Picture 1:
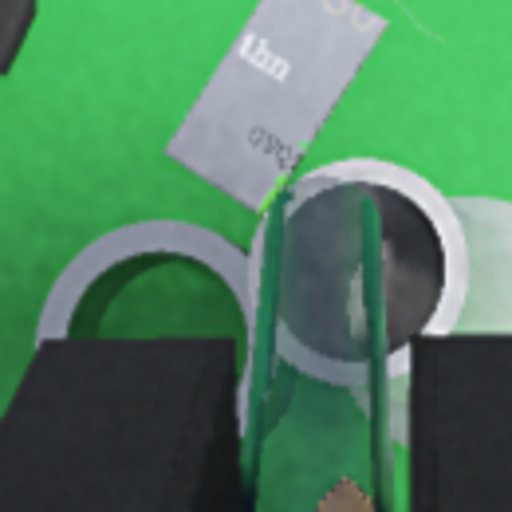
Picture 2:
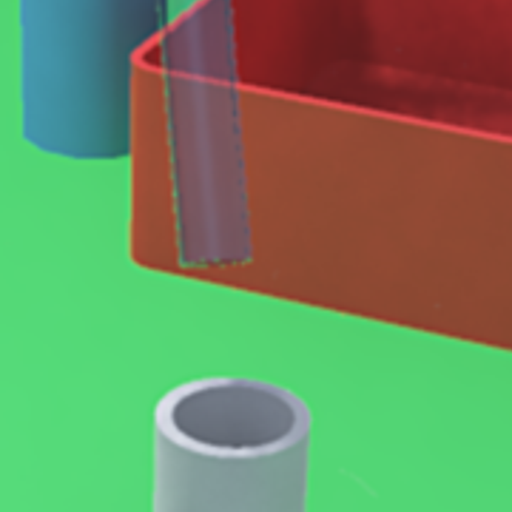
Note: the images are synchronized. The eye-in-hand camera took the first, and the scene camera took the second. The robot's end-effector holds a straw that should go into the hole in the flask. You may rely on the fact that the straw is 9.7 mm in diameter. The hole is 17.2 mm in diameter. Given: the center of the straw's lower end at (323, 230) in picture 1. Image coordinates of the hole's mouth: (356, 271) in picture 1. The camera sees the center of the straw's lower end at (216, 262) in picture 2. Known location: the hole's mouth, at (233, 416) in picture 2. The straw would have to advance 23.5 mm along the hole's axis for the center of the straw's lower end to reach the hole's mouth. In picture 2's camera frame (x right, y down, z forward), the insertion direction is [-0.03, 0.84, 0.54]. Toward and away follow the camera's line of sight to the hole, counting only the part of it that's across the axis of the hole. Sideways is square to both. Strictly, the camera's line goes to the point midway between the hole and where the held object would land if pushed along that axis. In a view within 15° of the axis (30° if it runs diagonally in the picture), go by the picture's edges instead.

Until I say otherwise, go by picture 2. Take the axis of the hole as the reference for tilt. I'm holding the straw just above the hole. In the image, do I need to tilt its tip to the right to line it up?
No
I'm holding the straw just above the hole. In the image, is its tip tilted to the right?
Yes
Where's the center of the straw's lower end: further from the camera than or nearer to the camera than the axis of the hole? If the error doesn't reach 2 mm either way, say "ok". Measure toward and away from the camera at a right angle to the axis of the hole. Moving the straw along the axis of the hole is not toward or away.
ok
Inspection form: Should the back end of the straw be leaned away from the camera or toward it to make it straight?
The back end should be leaned 32° toward the camera.
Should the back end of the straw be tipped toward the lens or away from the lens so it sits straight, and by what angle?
Toward the lens, 32°
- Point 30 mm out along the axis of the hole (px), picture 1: (265, 224)
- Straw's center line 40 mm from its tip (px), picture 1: (317, 456)
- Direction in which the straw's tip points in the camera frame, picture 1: [-0.04, -0.37, 0.93]
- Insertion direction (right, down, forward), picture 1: [0.21, 0.14, 0.97]
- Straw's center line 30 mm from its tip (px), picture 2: (197, 38)
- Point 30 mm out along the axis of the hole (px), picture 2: (240, 220)
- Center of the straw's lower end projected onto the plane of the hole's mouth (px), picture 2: (211, 414)
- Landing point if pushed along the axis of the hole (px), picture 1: (387, 266)
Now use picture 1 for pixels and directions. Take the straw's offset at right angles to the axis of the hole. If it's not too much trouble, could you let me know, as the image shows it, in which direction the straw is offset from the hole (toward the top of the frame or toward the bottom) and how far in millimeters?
Toward the top of the frame, 1.8 mm
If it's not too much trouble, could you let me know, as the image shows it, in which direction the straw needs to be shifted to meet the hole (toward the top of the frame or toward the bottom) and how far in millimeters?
Toward the bottom of the frame, 1.8 mm
